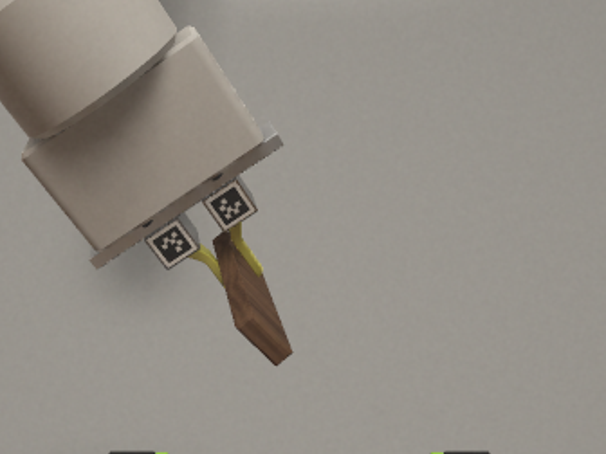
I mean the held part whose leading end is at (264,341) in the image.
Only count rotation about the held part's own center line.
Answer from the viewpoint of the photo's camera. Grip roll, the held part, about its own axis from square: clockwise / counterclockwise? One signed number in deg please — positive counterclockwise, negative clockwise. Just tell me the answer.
8

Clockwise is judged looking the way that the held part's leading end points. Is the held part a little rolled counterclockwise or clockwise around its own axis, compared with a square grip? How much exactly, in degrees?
8° clockwise

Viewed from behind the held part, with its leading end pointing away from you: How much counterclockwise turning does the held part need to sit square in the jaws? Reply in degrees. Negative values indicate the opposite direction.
8
